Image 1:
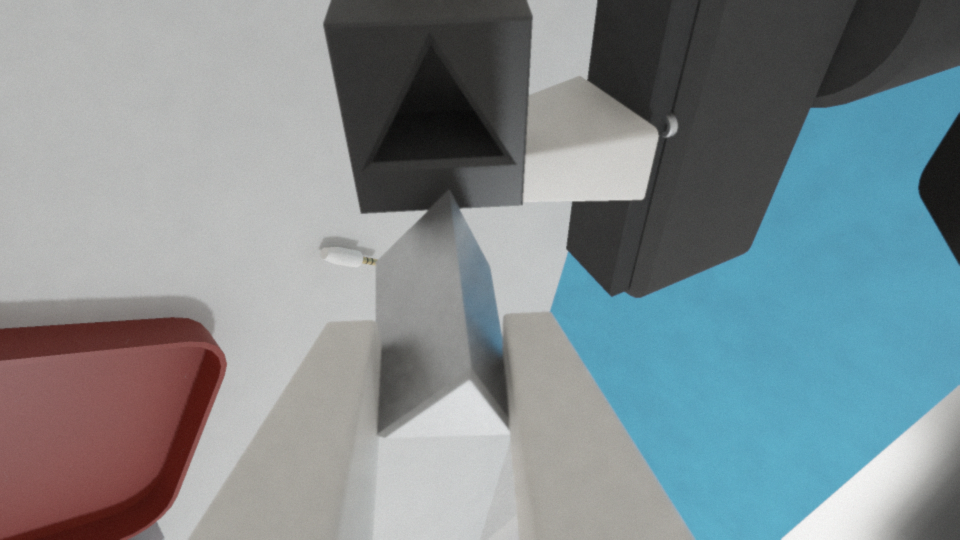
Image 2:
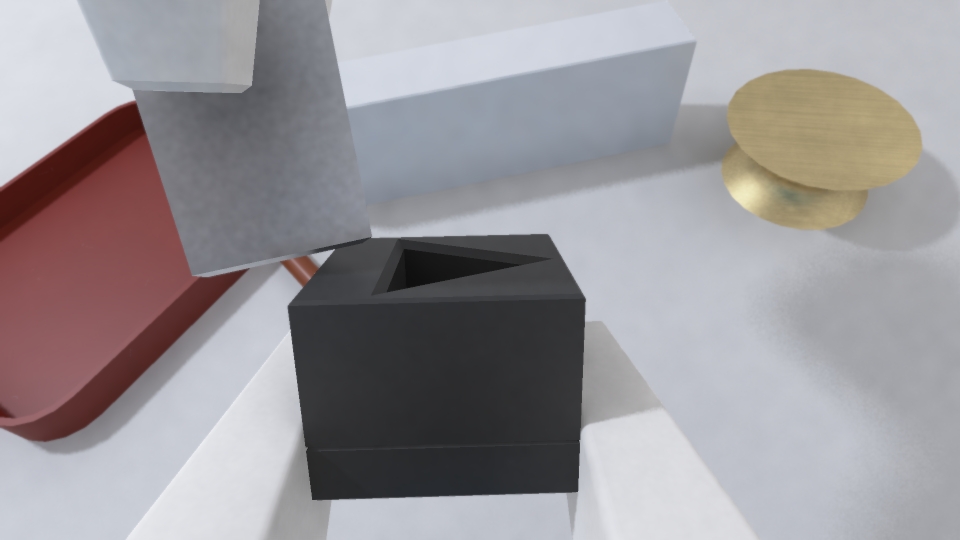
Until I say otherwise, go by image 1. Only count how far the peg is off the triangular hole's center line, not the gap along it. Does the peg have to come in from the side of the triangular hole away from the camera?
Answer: Yes

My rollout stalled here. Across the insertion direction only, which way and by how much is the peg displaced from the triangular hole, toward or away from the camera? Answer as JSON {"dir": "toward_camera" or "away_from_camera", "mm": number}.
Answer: {"dir": "away_from_camera", "mm": 19.0}

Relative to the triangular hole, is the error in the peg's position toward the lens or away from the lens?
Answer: Away from the lens

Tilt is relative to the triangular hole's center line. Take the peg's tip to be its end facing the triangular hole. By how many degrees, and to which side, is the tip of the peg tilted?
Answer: 3° to the left

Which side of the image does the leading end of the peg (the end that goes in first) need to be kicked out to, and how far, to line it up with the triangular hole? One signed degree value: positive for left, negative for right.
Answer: -3°

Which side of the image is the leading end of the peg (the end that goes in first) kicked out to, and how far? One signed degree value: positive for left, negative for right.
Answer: 3°

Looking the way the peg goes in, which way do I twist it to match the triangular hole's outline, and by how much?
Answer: Counterclockwise, 11°

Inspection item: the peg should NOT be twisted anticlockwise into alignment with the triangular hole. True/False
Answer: False

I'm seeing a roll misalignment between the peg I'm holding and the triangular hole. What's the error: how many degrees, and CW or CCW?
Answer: 11° CW

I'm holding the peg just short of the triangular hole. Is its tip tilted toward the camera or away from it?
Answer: Toward the camera.
